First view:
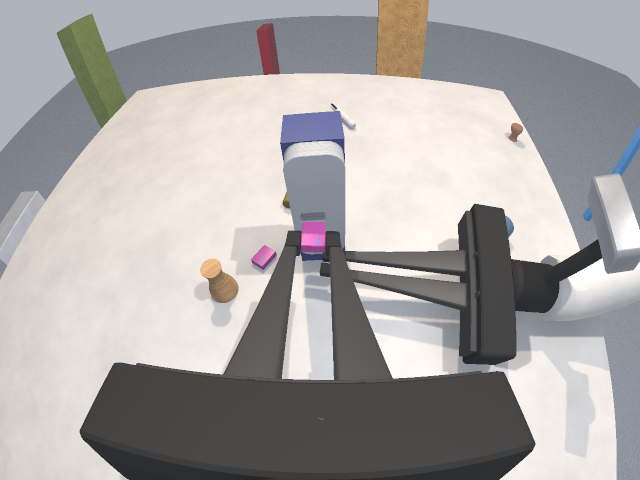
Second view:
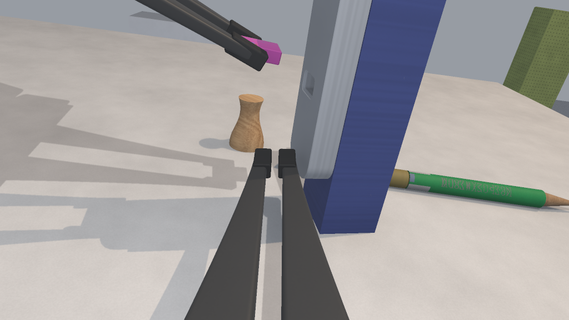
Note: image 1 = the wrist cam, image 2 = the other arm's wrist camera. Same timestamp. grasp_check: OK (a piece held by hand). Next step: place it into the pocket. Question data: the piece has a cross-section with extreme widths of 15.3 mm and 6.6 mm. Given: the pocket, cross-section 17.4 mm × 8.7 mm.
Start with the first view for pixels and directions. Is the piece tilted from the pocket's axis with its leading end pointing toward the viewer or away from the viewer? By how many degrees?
away, 6°

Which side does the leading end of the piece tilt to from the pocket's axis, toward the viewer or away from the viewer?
away

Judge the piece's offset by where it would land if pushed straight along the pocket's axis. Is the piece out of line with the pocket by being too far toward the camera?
Yes

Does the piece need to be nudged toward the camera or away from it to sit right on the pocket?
Away from it

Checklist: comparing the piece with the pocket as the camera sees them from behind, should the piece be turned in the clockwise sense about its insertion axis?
No

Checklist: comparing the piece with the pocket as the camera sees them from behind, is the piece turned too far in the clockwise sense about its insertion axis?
Yes
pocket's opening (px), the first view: (313, 217)
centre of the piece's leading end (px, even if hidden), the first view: (313, 224)
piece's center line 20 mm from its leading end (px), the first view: (313, 247)
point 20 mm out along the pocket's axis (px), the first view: (313, 239)
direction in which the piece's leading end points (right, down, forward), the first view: [0.01, -0.75, 0.67]
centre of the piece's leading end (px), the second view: (278, 54)
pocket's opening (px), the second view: (308, 84)
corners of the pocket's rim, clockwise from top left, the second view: (305, 71), (314, 80), (311, 97), (302, 87)
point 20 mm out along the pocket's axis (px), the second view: (270, 81)
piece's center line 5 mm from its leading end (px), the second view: (268, 52)
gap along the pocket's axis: 18 mm
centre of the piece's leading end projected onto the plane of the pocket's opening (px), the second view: (313, 57)
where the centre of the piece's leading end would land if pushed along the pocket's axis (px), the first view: (313, 204)
